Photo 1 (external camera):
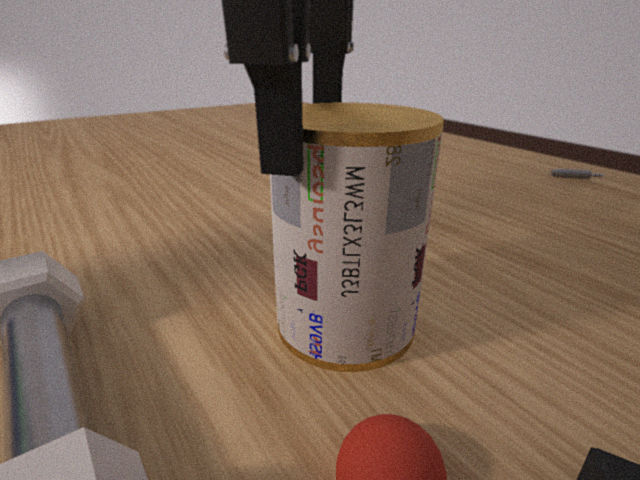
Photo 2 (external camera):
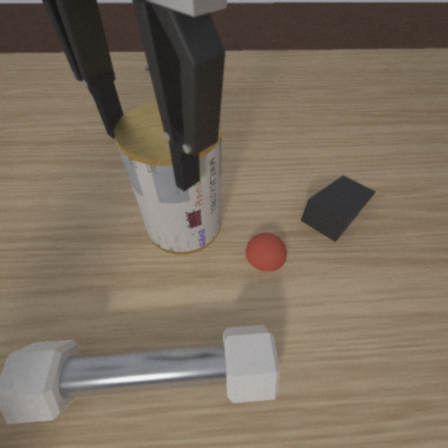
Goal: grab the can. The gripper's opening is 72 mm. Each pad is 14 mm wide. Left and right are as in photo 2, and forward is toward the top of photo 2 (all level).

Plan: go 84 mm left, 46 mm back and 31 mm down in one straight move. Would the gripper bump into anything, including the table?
No.
